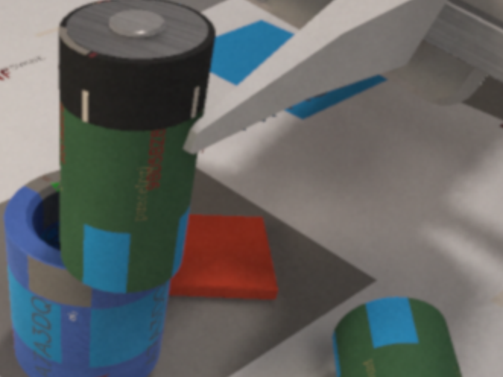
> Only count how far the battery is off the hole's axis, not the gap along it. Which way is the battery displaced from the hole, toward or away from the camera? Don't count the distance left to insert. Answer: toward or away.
toward

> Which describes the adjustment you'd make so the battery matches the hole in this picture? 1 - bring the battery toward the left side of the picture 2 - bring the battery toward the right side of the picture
1

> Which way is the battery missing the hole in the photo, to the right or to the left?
It's missing it to the right.

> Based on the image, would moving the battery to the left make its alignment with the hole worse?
No
